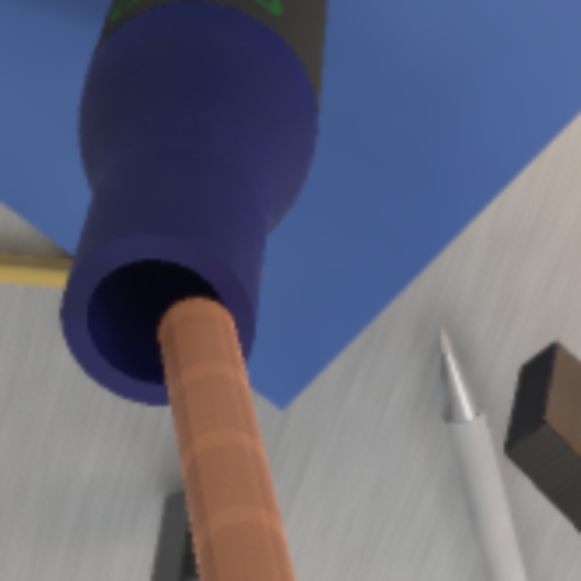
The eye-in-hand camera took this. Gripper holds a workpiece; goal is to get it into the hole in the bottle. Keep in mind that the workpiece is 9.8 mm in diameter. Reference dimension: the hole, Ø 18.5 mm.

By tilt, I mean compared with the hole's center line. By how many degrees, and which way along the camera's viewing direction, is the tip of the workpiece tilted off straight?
3.9° away from the camera
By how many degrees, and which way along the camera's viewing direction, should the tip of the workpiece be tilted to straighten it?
3.9° toward the camera
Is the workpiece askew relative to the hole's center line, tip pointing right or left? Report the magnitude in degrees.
Left, 9.4 degrees
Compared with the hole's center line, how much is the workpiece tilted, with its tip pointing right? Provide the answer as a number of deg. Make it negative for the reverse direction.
-9.4
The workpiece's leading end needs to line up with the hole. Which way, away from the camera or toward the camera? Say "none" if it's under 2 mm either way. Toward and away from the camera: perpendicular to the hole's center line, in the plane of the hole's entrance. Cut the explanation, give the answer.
none
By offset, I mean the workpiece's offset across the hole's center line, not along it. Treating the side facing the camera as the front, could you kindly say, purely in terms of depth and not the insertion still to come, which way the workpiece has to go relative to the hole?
Toward the back
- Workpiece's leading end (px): (197, 332)
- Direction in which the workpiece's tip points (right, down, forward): [-0.21, -0.57, 0.80]
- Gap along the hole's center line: 2.7 mm
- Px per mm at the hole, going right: 7.8
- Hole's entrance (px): (158, 323)
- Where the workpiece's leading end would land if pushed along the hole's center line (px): (199, 322)
